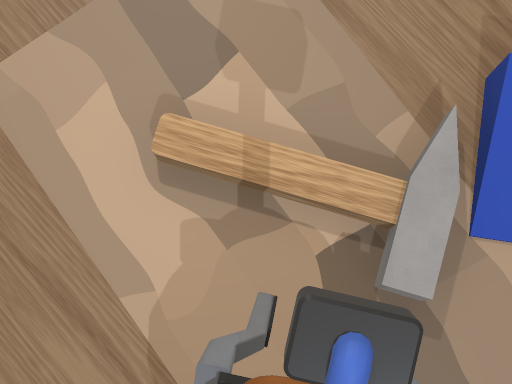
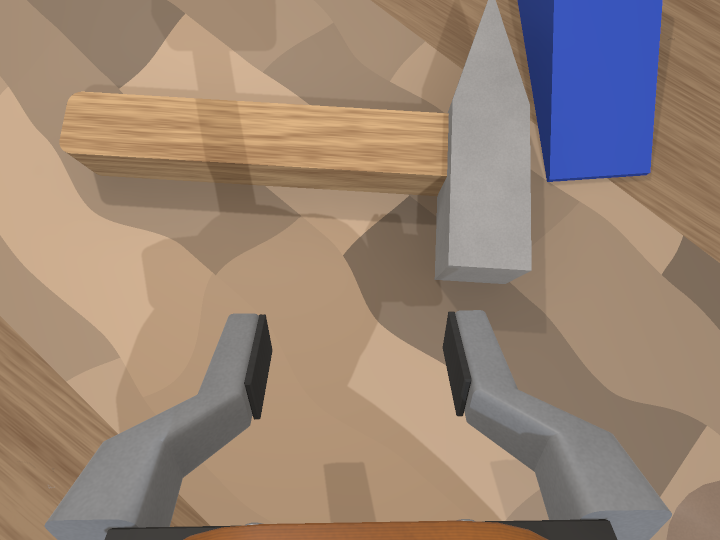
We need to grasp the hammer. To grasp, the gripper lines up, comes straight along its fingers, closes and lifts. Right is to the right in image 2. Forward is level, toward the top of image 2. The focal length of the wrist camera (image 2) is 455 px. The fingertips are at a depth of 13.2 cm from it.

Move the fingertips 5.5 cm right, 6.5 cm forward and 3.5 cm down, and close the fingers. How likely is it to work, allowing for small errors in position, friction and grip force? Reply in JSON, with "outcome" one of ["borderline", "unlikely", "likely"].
{"outcome": "likely"}

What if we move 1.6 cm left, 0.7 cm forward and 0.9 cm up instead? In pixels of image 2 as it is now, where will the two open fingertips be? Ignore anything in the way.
(205, 305) and (391, 302)
